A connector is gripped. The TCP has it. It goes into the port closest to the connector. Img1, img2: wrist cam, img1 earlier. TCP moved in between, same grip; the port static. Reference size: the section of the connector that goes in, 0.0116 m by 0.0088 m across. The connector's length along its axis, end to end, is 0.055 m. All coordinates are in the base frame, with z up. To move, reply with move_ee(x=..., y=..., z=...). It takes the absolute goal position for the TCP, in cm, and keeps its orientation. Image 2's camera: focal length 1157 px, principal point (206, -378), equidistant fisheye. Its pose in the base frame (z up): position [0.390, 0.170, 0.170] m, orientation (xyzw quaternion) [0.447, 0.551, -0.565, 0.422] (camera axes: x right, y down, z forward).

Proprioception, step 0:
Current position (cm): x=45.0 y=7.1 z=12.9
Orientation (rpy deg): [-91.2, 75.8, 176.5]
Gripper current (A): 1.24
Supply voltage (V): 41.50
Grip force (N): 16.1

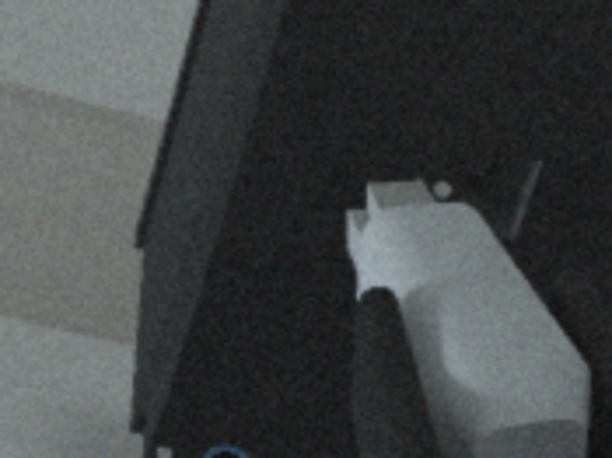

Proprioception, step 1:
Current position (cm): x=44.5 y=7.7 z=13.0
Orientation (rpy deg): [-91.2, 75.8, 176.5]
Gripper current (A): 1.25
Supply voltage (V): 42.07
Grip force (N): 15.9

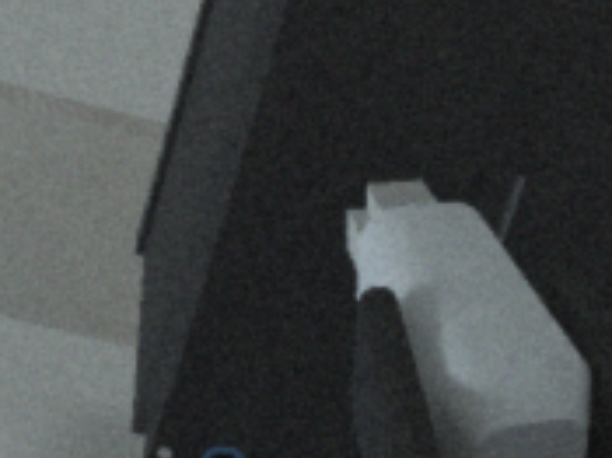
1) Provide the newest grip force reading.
15.9 N
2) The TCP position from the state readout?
x=44.5 y=7.7 z=13.0
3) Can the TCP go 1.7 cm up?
move_ee(x=44.5, y=7.7, z=14.7)
